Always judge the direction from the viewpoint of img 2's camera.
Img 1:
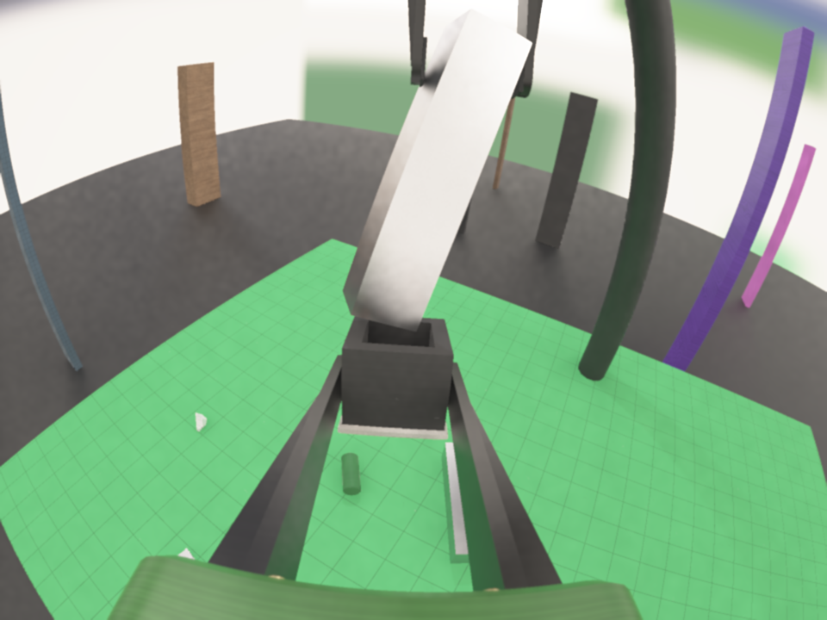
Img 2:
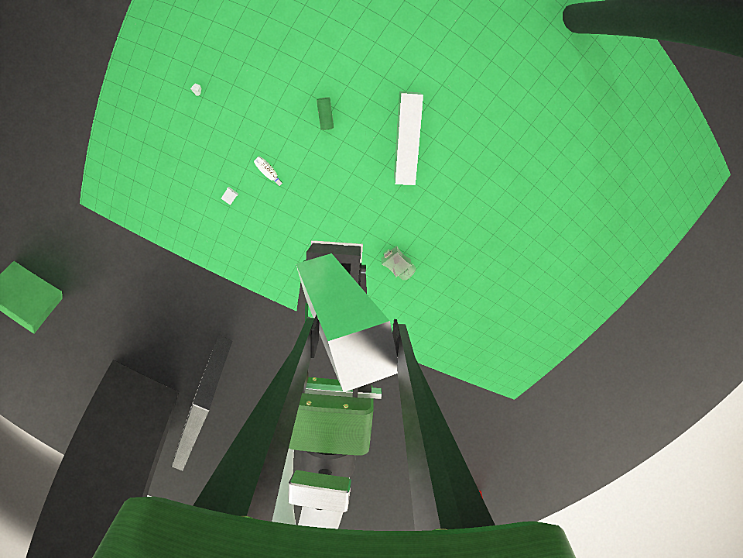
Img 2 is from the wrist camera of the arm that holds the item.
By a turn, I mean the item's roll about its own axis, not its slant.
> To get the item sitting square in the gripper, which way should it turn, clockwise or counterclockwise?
clockwise
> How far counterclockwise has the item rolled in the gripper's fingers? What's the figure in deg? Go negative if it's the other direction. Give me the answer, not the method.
16
